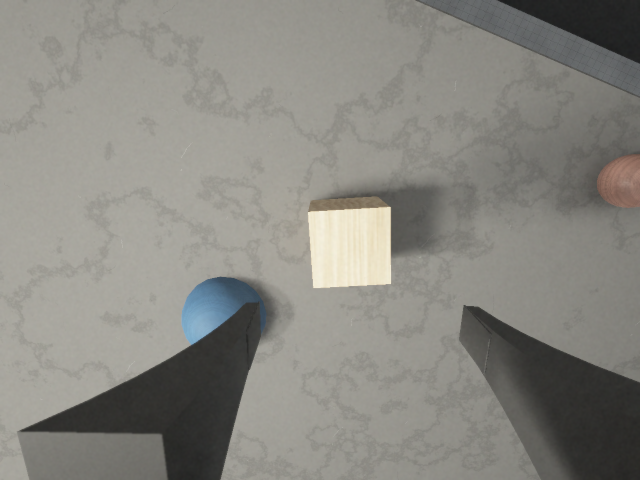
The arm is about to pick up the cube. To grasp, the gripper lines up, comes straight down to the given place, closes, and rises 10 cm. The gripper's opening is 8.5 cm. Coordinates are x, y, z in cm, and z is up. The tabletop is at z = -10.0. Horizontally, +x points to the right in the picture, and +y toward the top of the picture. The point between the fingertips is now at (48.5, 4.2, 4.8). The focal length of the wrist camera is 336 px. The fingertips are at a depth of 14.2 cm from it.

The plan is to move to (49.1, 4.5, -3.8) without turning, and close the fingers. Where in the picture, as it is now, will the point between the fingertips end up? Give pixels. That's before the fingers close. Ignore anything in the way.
(354, 254)

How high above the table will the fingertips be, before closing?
6.2 cm

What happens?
The fingers miss it, and close on air.

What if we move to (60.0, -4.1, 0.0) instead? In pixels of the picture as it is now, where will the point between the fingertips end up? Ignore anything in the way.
(532, 405)

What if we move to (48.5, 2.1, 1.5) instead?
(352, 327)

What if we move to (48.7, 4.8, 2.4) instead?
(358, 286)

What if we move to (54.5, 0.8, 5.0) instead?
(494, 394)

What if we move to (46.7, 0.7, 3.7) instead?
(317, 375)

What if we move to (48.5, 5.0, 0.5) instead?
(352, 269)

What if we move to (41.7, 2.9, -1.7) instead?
(238, 289)
